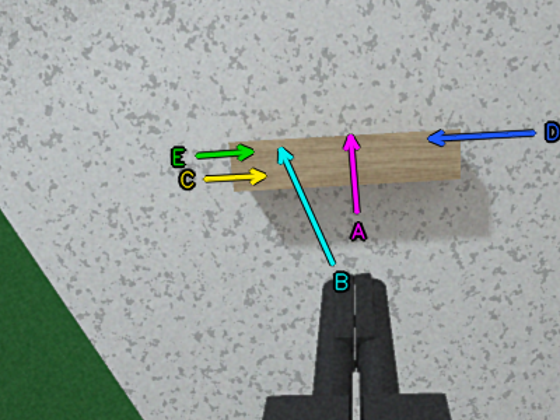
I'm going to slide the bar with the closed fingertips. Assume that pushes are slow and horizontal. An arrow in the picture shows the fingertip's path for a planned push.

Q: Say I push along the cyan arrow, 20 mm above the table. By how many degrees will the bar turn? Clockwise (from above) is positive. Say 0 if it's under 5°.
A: 25
